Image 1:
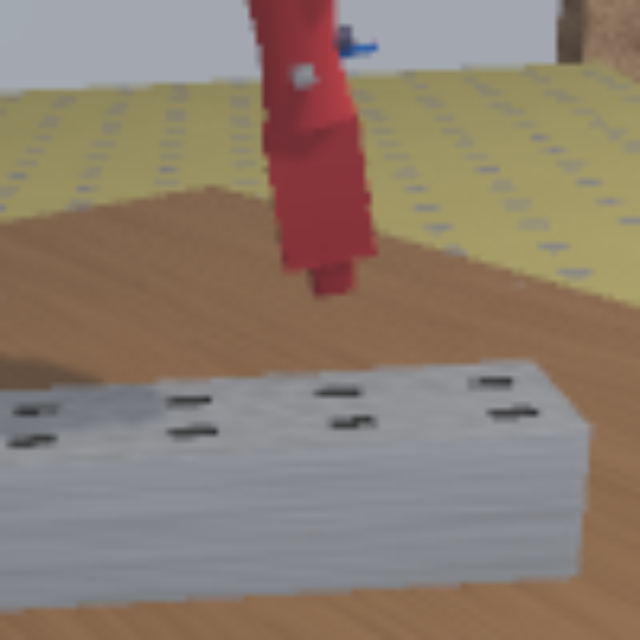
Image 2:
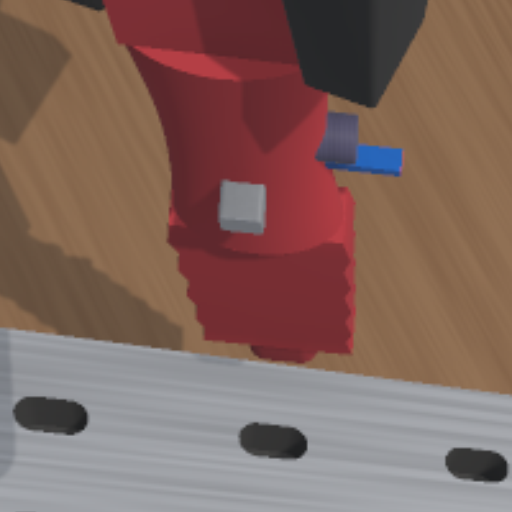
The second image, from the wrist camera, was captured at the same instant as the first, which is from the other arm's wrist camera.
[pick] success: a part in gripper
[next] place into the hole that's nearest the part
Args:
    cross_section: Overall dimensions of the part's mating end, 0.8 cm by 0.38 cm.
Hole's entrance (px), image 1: (339, 392)
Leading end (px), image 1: (334, 289)
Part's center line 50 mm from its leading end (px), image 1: (294, 20)
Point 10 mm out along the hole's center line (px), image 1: (339, 339)
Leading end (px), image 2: (283, 345)
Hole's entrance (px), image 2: (273, 441)
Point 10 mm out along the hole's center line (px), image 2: (281, 398)
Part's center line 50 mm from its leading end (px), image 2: (238, 92)
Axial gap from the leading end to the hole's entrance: 0.019 m
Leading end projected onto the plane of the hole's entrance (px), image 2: (267, 433)
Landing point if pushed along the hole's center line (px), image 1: (333, 390)

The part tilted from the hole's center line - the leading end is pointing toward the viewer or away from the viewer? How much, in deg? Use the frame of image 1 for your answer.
Away, 17 deg

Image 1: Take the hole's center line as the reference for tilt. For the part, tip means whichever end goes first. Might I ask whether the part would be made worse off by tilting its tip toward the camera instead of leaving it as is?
No

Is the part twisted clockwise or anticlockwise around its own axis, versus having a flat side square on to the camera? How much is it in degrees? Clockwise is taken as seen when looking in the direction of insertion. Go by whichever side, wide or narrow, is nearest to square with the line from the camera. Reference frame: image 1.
Can't tell exactly from this view: probably between 47 deg clockwise and 19 deg anticlockwise. A closer look or another angle would help.

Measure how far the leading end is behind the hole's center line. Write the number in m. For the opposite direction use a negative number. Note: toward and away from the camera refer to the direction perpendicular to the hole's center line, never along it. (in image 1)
+0.001

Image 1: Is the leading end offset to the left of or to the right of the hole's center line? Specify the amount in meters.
Left, 0.001 m

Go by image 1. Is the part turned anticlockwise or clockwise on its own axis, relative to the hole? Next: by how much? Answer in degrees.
Clockwise, 3 deg

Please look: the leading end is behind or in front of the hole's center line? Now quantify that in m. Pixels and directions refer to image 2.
Behind, 0.001 m

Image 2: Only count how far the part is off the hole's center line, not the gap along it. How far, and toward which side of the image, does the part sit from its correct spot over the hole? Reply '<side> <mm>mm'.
left 1mm

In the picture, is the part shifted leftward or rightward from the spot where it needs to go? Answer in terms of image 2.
It's shifted leftward.
